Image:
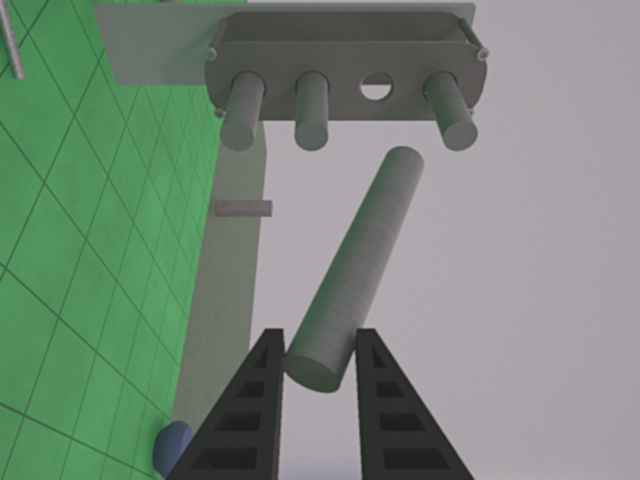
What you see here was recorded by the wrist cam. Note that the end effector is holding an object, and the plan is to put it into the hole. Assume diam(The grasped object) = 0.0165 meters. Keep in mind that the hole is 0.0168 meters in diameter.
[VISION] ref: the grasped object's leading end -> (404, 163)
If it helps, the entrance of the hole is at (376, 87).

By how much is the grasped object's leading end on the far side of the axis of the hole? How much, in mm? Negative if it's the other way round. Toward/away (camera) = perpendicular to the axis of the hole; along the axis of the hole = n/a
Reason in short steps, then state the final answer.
Tip at (404, 163), hole at (376, 87)
Gap along the axis ≈ 90.5 mm
Pushed straight in, it lands at (382, 68)
Its miss has a component of 16.8 px to the near side
Scale that way ≈ 1.71 px/mm
Offset = 16.8 / 1.71 = 9.8 mm
Final answer: -9.8
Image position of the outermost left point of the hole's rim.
(361, 91)
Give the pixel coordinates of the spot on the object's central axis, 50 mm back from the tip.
(367, 246)
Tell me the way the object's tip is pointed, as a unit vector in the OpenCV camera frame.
[0.36, -0.66, 0.66]
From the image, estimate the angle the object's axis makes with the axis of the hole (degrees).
21°
